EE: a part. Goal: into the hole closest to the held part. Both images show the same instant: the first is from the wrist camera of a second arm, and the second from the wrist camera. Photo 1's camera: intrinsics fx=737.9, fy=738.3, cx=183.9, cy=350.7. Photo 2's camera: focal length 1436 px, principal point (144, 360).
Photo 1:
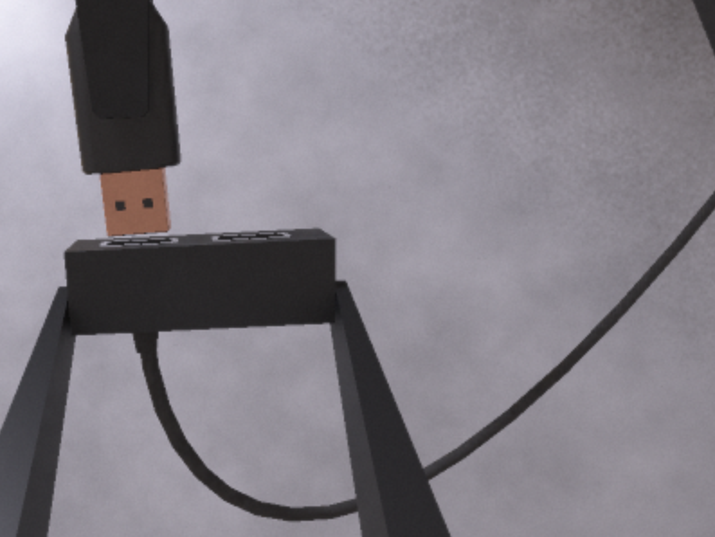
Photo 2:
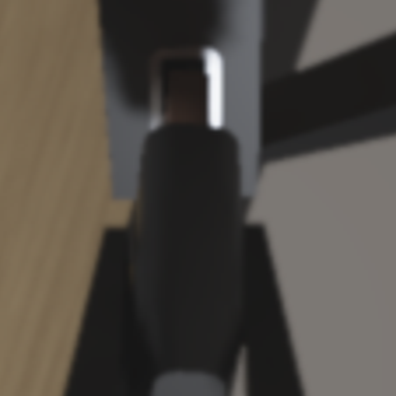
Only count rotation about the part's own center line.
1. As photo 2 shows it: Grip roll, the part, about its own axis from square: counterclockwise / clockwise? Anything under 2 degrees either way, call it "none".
clockwise

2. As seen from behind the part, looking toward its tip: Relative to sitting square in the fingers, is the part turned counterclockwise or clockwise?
clockwise

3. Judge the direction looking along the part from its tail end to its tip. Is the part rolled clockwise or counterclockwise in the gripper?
clockwise

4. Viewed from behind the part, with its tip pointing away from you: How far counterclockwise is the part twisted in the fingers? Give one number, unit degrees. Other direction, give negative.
-7
